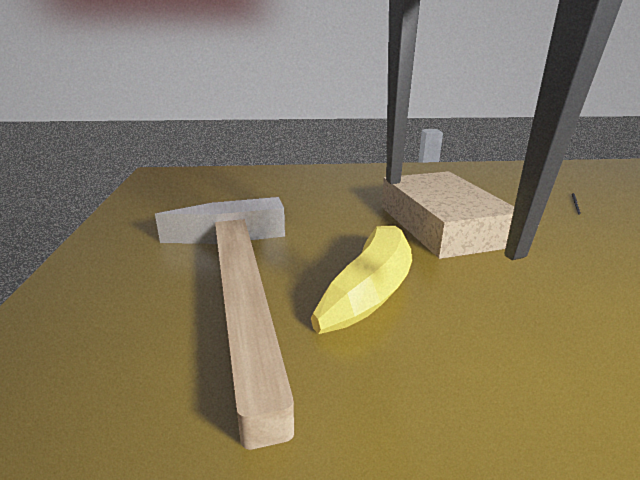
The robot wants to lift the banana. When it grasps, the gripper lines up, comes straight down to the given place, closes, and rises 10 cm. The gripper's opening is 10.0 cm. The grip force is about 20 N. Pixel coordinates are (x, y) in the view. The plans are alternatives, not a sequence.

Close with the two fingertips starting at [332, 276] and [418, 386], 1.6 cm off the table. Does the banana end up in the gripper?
No

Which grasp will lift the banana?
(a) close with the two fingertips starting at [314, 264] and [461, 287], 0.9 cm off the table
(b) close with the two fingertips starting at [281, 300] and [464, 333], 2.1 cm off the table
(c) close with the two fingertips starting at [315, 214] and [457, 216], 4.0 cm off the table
(a)
